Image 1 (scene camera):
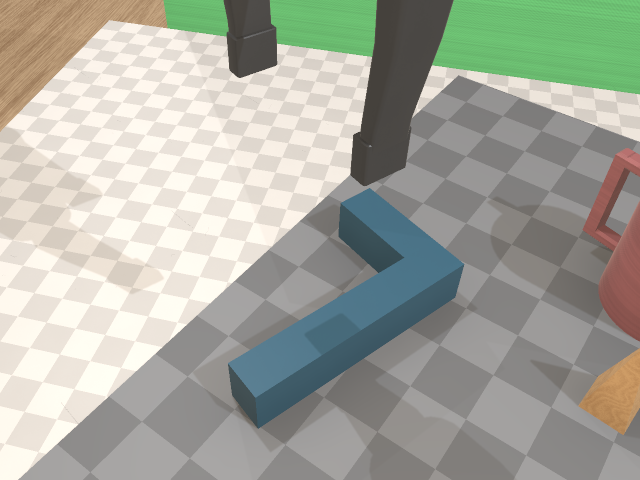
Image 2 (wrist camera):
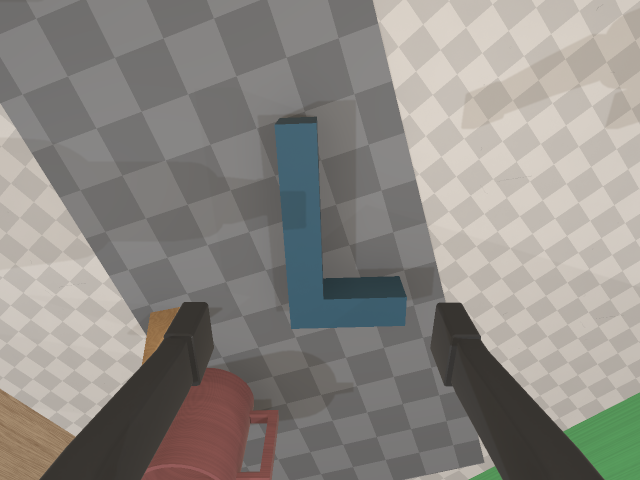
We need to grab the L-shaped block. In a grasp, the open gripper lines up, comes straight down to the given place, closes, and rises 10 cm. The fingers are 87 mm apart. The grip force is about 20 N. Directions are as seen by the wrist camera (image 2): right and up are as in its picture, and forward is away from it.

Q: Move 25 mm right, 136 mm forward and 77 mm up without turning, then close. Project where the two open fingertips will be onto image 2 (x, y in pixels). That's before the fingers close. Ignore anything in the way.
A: (295, 181) and (413, 181)

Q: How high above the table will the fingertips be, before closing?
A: 24 mm

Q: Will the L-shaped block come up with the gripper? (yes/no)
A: no

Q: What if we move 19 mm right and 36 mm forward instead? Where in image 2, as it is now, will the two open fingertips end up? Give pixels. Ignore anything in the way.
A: (271, 309) and (451, 310)

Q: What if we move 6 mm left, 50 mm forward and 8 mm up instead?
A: (226, 288) and (393, 289)

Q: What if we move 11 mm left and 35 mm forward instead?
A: (208, 310) and (388, 310)
